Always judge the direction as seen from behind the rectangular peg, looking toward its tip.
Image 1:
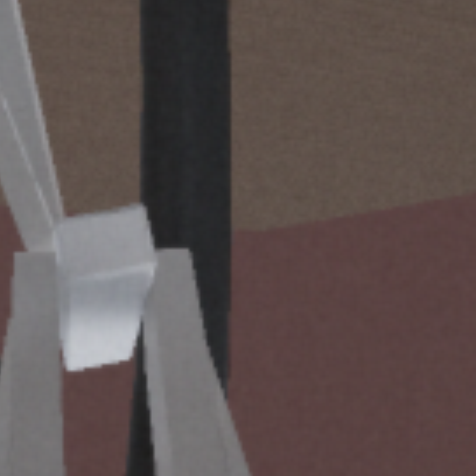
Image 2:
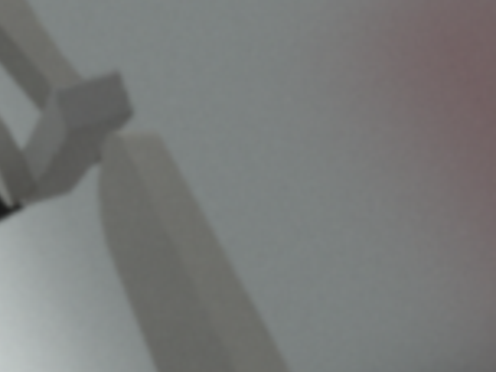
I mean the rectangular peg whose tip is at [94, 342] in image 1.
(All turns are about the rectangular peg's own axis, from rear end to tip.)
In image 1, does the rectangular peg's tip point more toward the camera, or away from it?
away

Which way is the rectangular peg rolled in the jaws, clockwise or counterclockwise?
counterclockwise
